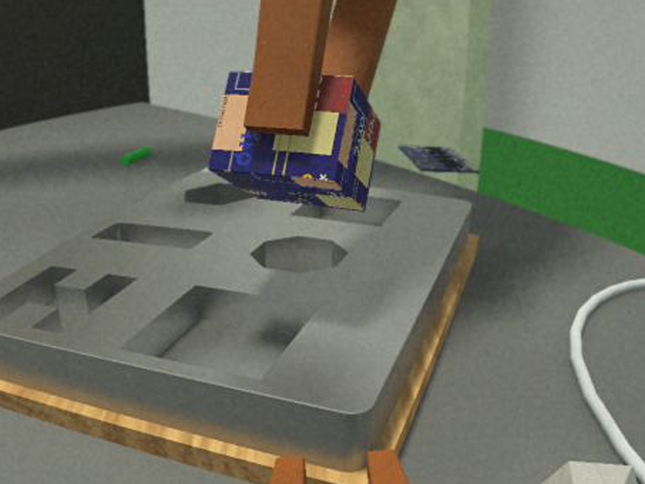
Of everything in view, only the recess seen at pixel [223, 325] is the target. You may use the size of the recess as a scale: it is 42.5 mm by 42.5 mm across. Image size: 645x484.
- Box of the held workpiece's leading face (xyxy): [207, 170, 364, 212]
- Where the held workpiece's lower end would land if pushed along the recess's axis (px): (291, 298)
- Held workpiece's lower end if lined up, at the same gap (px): (215, 211)
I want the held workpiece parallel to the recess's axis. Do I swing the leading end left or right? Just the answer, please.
Right
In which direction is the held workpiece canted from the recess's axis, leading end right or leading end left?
Left
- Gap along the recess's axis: 33.6 mm
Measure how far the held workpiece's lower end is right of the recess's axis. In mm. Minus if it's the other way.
20.2
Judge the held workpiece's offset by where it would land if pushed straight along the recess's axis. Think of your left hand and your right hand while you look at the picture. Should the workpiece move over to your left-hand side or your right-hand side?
It should move over to the left-hand side.
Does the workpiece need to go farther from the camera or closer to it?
Closer to the camera, by 15.0 mm.
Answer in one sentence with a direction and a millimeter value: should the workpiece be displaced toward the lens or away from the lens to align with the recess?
It should be displaced 15.0 mm toward the lens.
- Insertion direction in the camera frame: [-0.01, 0.83, 0.56]
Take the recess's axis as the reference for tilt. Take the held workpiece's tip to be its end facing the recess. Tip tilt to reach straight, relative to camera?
26.8° away from the camera.
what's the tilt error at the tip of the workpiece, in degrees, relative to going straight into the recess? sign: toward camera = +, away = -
+26.8°
